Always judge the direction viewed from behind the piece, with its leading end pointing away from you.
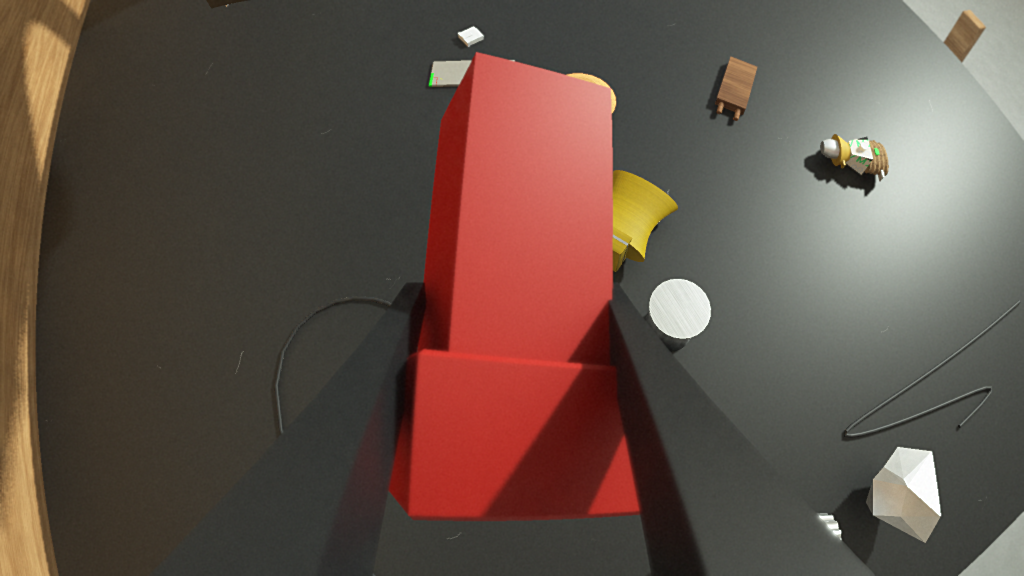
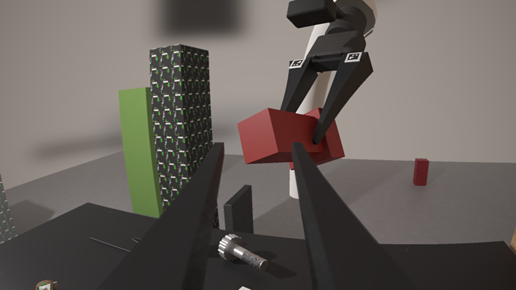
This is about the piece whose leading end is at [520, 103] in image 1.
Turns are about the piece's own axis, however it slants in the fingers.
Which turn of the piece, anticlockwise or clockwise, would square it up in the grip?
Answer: anticlockwise
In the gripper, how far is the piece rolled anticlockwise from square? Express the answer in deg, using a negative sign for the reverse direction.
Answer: -20
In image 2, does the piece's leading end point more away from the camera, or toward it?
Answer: toward
